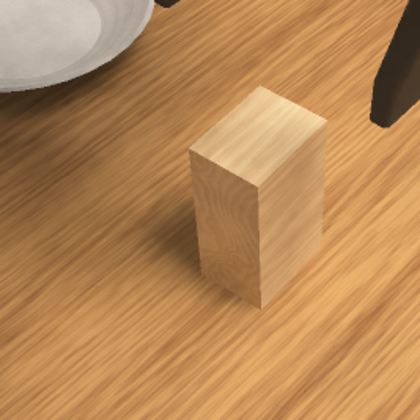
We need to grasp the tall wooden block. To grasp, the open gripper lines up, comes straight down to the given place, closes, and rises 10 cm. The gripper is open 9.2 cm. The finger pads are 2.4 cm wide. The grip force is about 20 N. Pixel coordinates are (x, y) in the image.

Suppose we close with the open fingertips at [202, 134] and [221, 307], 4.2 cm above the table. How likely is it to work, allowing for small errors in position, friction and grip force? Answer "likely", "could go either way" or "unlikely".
unlikely
